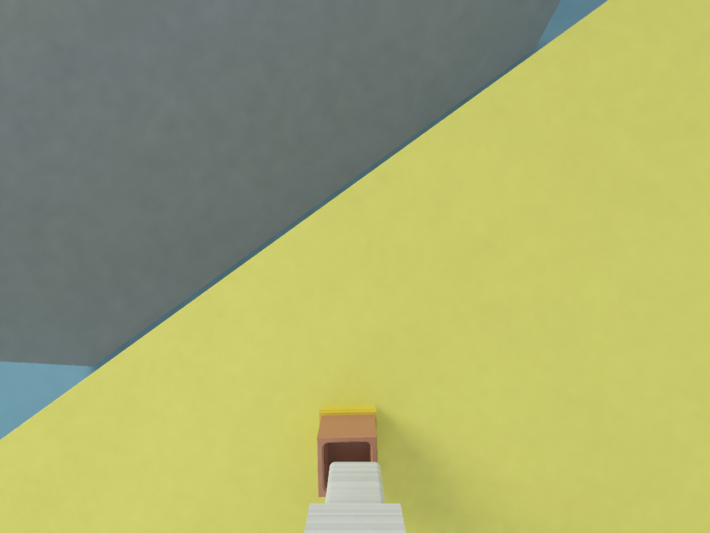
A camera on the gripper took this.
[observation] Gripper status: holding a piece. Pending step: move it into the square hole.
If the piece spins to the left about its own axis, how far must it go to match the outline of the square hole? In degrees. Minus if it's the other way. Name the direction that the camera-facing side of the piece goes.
1.3
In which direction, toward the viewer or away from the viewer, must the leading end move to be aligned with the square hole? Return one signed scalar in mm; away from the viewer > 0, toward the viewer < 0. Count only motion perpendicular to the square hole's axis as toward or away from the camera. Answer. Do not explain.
-2
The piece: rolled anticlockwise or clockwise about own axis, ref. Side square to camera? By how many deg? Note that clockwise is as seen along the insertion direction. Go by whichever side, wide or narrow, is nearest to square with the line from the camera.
0.0 degrees
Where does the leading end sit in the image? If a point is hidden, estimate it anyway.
(355, 486)
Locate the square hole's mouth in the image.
(347, 467)
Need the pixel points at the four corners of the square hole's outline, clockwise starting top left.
(323, 443), (370, 442), (371, 490), (324, 491)
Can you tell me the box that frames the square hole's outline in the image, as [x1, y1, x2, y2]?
[323, 442, 371, 491]
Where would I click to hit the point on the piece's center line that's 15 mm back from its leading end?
(355, 507)
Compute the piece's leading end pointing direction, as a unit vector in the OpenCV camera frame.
[0.00, 0.00, 1.00]
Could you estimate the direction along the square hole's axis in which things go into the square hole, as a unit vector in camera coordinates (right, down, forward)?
[0.00, 0.00, 1.00]
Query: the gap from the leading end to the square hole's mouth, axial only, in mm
13
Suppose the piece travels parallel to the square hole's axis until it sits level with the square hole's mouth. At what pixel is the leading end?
(355, 470)
